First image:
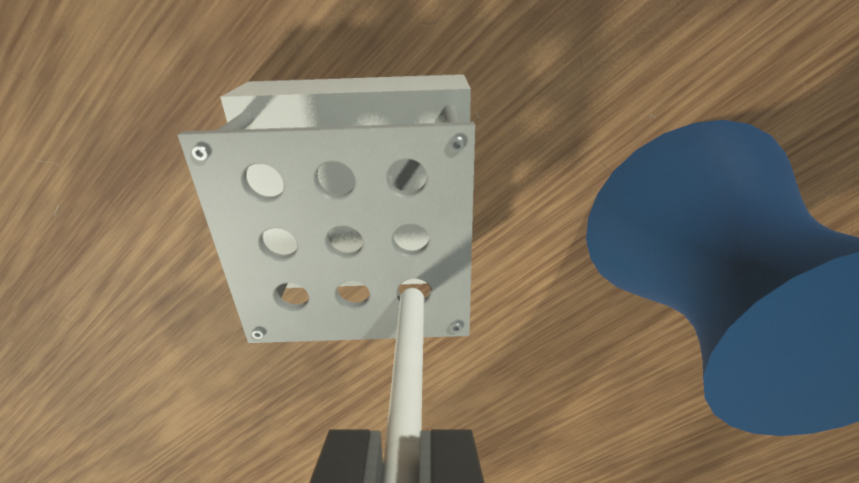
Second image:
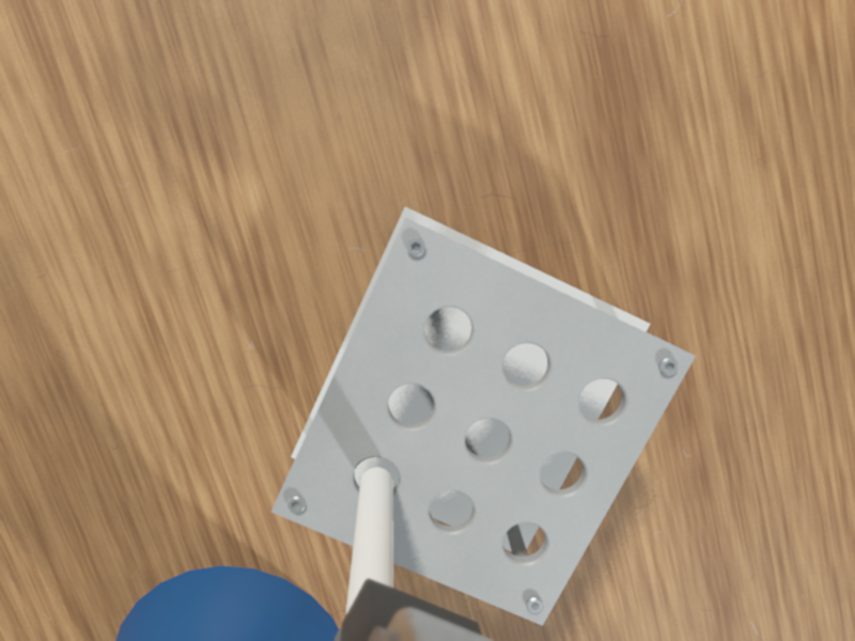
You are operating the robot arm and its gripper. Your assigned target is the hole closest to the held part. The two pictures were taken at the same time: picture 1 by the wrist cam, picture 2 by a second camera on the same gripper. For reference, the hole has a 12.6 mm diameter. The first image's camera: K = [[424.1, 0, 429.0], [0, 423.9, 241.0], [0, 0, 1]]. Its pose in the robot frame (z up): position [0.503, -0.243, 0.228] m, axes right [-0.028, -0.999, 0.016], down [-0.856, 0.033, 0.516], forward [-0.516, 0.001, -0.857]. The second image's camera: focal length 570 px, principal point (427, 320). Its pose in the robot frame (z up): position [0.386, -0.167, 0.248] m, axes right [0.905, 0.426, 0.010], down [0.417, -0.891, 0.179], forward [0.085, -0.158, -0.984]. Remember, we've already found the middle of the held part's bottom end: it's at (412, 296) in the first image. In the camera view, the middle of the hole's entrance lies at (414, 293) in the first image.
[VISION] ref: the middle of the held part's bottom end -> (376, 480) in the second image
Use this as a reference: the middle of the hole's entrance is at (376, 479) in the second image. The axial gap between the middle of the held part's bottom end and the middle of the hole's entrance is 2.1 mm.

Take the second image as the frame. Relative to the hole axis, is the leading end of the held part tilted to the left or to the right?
Left
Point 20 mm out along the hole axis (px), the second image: (369, 517)

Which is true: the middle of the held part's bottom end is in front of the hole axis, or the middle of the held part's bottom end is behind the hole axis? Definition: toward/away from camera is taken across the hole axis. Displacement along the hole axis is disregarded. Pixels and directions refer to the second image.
In front

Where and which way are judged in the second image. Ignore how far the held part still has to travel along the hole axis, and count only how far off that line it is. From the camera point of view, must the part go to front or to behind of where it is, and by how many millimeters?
To behind, 0.7 mm
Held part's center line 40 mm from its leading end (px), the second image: (372, 572)
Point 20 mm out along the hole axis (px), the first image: (413, 330)
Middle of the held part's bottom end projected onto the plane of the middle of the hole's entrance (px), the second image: (377, 477)
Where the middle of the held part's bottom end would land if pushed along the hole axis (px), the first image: (412, 293)
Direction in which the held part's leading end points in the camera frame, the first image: [0.00, -0.47, 0.88]
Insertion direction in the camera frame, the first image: [-0.02, -0.52, 0.86]
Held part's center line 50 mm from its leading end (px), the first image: (405, 406)
